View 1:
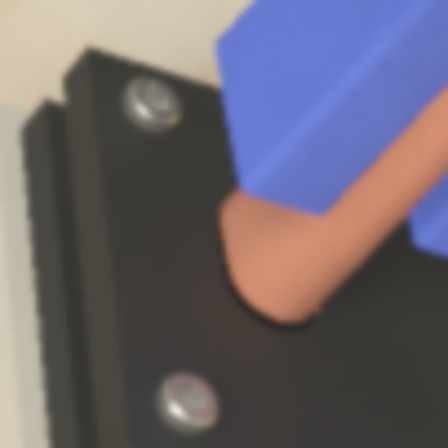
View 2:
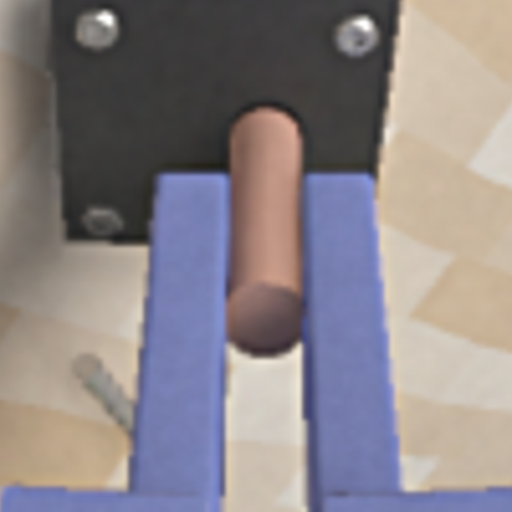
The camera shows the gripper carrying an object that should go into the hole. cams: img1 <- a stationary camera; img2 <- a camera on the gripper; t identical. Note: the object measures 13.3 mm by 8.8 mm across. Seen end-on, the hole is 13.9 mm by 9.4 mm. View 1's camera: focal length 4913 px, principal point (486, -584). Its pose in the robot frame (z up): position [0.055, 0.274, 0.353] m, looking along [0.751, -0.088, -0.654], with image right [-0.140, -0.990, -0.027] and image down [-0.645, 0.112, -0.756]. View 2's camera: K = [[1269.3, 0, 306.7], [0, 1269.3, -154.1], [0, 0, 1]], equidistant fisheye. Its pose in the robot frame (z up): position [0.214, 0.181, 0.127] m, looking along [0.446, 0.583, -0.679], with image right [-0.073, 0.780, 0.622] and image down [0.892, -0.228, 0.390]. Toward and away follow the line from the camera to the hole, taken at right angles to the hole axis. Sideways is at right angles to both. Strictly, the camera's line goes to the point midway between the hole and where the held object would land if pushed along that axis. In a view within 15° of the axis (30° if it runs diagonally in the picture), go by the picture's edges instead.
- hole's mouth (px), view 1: (267, 266)
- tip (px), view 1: (268, 257)
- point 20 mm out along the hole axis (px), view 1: (392, 122)
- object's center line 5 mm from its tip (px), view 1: (301, 222)
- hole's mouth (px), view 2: (264, 143)
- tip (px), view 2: (264, 149)
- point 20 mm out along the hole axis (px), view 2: (272, 249)
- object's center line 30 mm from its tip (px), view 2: (264, 316)
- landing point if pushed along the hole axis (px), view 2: (264, 147)
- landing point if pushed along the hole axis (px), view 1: (266, 260)
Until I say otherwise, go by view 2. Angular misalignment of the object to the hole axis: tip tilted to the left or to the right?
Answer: right
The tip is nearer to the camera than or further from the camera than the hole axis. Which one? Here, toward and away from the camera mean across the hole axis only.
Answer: further
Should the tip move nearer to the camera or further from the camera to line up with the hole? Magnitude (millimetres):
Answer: nearer, 1 mm
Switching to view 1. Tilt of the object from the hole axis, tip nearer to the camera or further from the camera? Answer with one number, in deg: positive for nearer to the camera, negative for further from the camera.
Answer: 2
